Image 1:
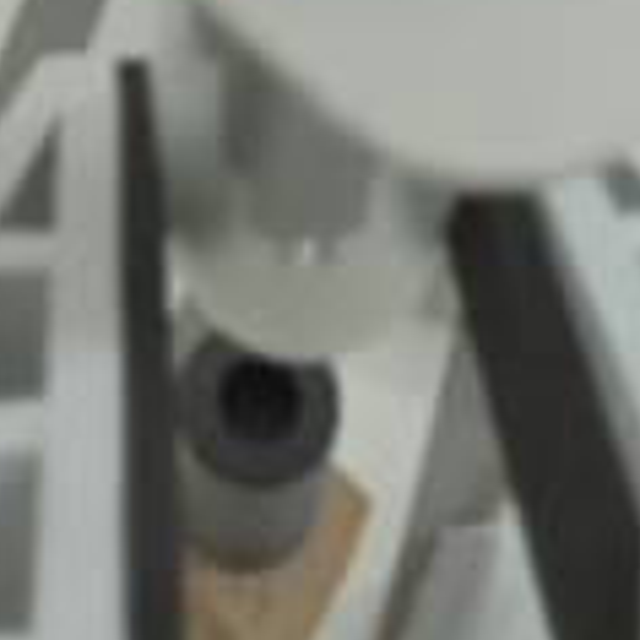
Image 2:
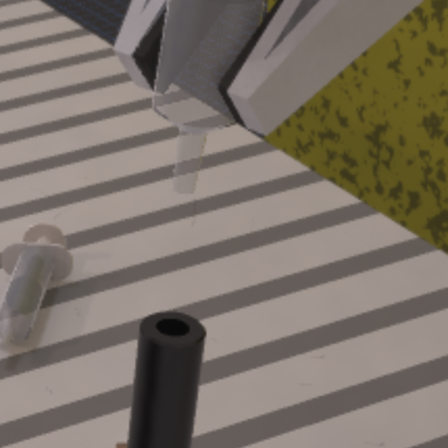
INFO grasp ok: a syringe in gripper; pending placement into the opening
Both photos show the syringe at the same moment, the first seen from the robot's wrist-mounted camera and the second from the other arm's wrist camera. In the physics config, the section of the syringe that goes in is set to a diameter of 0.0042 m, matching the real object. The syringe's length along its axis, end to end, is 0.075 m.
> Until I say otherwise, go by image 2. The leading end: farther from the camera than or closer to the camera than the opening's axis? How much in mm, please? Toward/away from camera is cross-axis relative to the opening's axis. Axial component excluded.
1 mm farther

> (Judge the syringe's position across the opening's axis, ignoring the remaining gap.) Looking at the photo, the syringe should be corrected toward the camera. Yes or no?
Yes

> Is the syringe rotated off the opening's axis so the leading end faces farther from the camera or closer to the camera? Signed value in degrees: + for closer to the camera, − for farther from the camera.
1
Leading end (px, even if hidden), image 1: (297, 287)
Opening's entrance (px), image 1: (259, 399)
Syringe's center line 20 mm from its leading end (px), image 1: (306, 177)
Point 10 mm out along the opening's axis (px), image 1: (265, 355)
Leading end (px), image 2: (183, 189)
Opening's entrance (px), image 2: (172, 327)
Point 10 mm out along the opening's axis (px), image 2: (179, 272)
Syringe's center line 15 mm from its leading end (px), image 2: (199, 97)
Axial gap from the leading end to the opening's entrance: 24 mm
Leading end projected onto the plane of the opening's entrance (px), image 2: (167, 324)
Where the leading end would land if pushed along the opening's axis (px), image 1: (277, 401)

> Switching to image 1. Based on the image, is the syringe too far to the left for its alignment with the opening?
No
